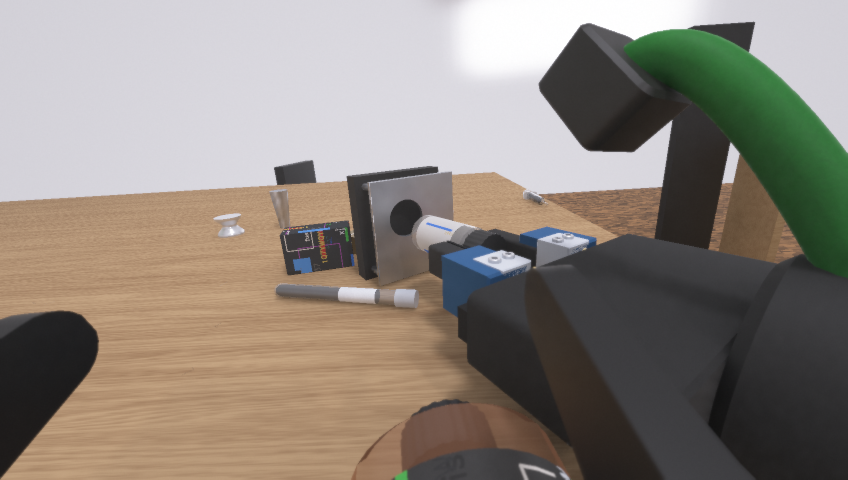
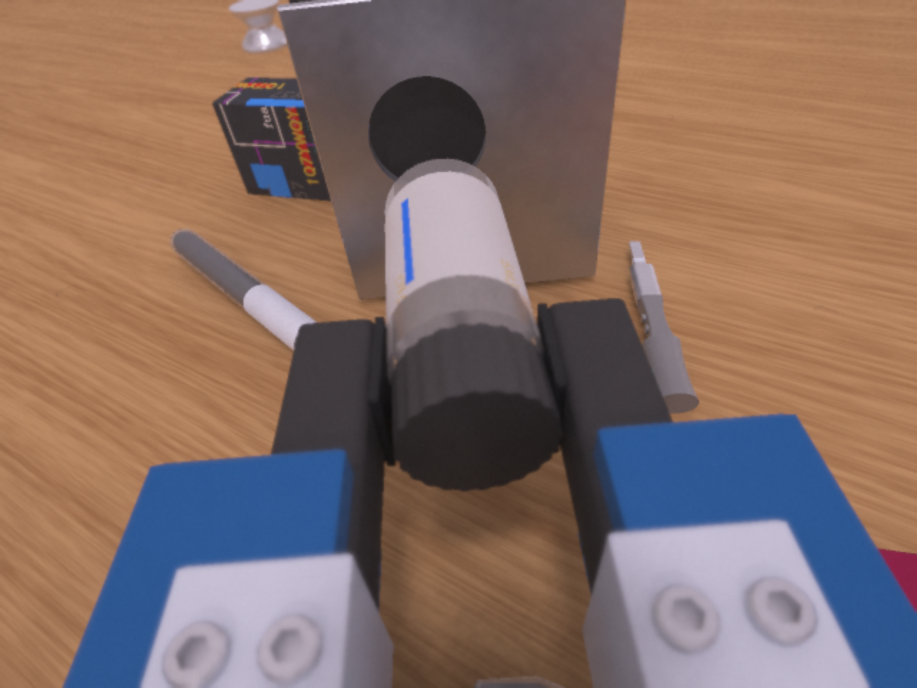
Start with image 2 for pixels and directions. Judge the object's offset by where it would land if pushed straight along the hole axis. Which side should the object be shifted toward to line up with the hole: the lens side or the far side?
the lens side

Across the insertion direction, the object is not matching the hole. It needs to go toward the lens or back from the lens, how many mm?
Toward the lens, 6.4 mm.

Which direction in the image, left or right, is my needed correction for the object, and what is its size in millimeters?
Left, 2.5 mm

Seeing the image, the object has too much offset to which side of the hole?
The right

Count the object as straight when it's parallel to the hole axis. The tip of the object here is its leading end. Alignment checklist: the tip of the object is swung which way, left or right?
left
